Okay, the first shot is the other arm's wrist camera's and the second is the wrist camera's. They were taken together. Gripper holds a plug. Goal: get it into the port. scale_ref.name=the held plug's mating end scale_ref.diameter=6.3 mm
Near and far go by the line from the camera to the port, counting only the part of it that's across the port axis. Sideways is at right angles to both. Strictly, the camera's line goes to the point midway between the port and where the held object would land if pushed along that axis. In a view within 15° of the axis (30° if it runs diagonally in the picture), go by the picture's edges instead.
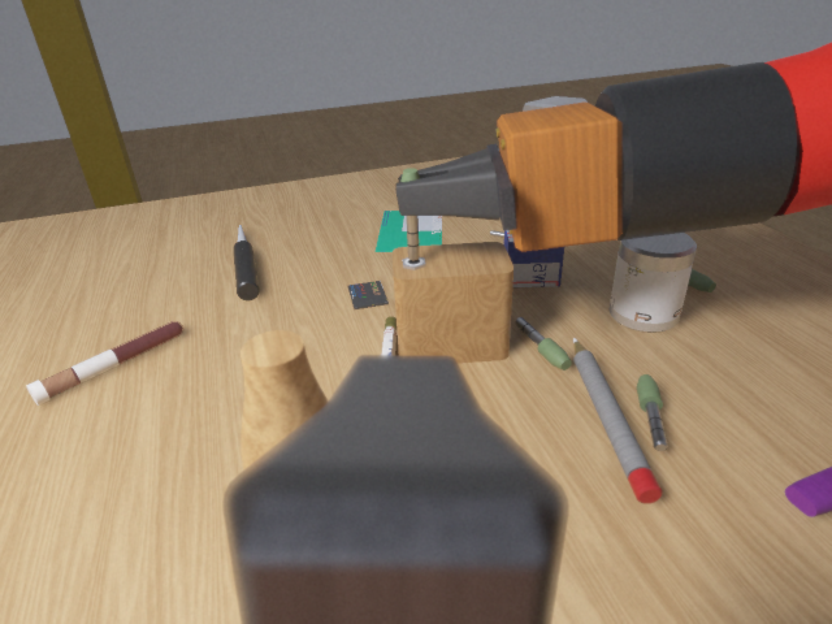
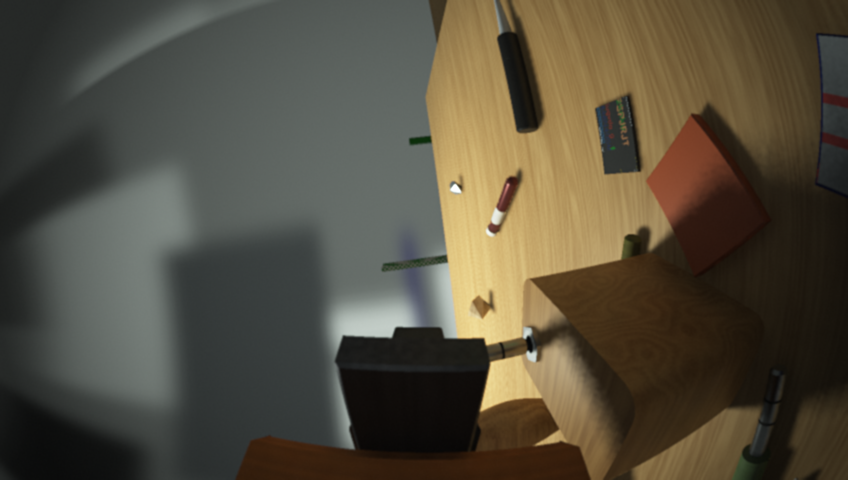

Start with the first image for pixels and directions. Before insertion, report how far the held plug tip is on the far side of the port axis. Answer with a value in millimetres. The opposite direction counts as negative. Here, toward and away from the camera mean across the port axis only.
0.2
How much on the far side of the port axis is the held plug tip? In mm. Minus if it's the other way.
0.2
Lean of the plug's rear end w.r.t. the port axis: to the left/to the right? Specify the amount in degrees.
Right, 1 degree
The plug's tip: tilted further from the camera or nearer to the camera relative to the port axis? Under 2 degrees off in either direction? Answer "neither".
neither
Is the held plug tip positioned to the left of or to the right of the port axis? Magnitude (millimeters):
0.0 mm
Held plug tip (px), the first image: (413, 259)
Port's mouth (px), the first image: (413, 261)
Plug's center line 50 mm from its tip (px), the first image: (410, 171)
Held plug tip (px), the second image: (526, 344)
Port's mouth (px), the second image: (529, 344)
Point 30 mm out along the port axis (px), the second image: (446, 361)
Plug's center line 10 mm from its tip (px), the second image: (499, 351)
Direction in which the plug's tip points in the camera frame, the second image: [0.99, -0.15, 0.07]
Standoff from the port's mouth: 1.3 mm
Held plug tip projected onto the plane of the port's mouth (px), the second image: (529, 344)
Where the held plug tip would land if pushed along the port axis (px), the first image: (413, 261)
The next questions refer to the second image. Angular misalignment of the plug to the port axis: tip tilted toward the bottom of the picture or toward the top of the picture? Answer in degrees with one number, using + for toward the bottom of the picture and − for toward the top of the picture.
-1
